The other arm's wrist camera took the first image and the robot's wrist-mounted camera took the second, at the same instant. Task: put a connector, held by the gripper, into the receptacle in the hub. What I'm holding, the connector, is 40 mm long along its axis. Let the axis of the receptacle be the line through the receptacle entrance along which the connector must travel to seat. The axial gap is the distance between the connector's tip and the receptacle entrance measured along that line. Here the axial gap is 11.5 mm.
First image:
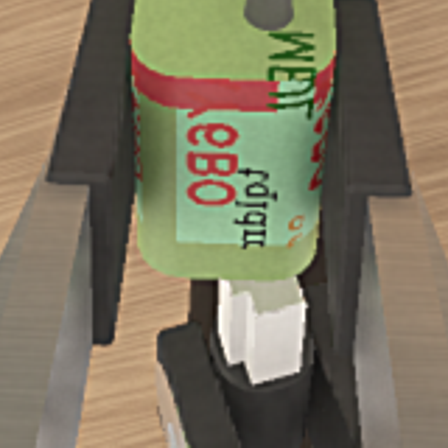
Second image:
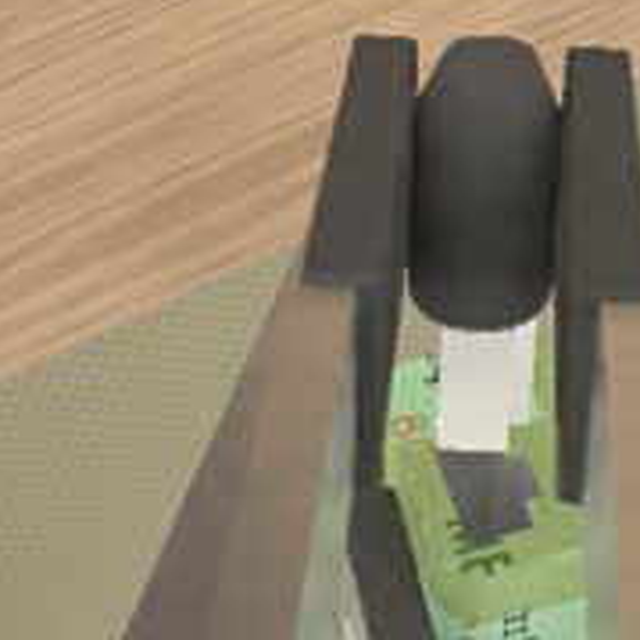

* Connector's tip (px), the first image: (266, 269)
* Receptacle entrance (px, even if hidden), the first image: (257, 211)
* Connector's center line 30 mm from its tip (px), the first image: (258, 401)
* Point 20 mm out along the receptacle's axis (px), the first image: (252, 309)
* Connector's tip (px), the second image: (472, 404)
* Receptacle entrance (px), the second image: (482, 487)
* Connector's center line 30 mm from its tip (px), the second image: (486, 153)
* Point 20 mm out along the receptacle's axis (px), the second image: (491, 334)
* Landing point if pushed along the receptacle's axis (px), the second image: (467, 490)
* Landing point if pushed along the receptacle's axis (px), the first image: (270, 211)
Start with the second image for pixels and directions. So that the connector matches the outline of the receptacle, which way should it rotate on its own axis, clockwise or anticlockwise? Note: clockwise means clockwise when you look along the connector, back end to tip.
Anticlockwise
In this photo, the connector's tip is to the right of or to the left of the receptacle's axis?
Left
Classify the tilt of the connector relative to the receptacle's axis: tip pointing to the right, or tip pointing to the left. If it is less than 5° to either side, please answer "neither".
neither
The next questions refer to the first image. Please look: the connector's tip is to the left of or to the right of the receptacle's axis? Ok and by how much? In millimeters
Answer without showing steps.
Right, 1.6 mm
